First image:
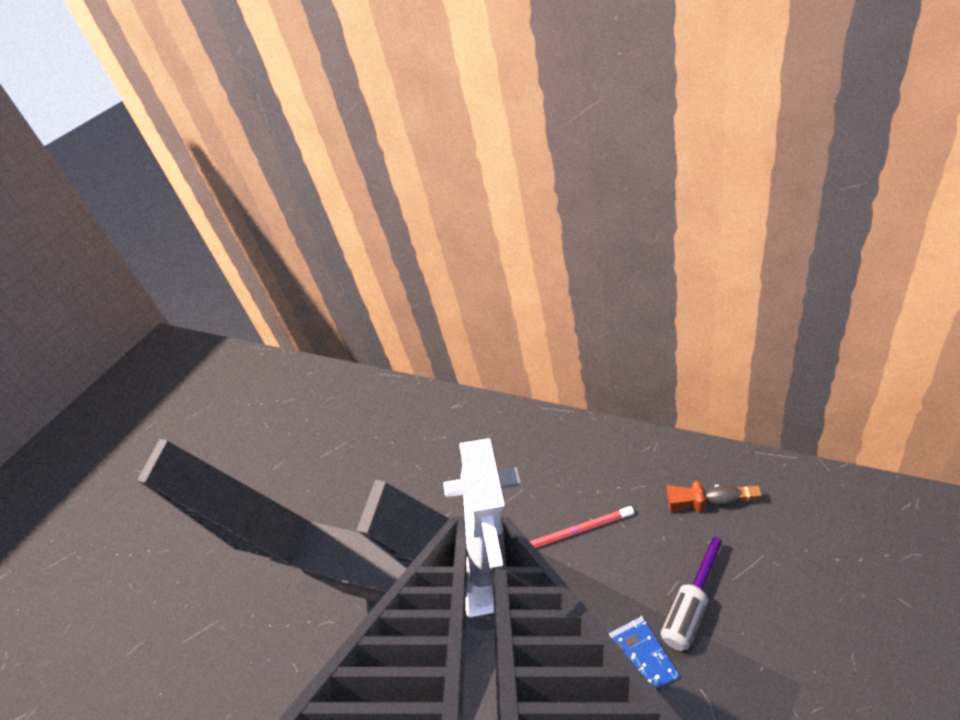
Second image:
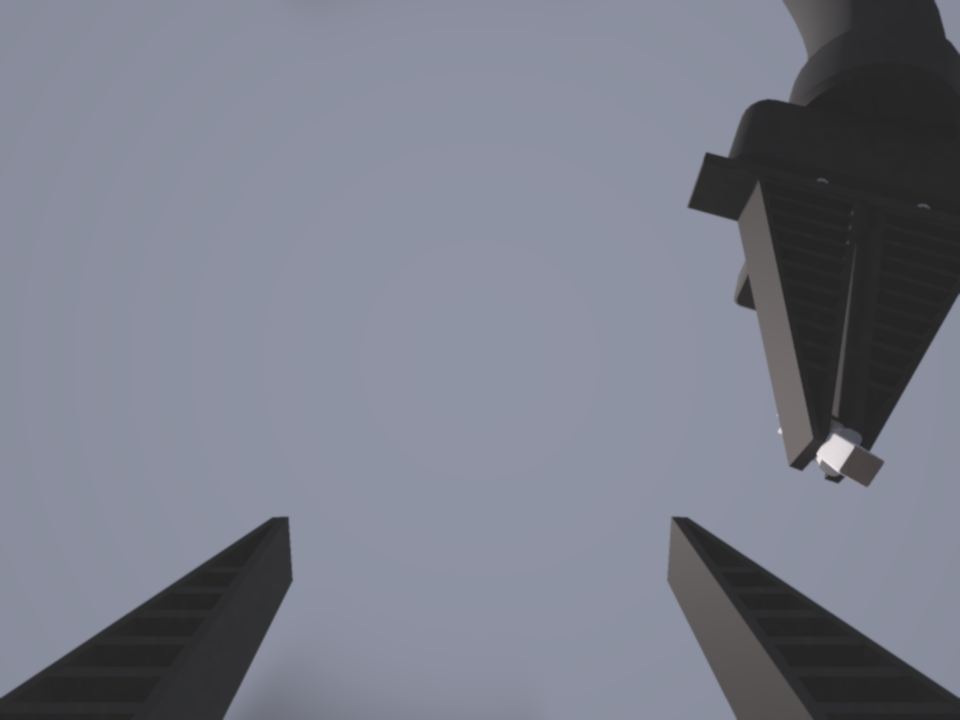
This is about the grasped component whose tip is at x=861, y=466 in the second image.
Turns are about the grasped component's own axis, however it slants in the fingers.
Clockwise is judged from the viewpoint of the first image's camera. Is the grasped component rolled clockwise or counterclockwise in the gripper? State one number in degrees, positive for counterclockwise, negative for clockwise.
+10

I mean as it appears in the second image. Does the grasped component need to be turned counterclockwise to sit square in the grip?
Yes

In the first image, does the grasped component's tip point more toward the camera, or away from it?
Away
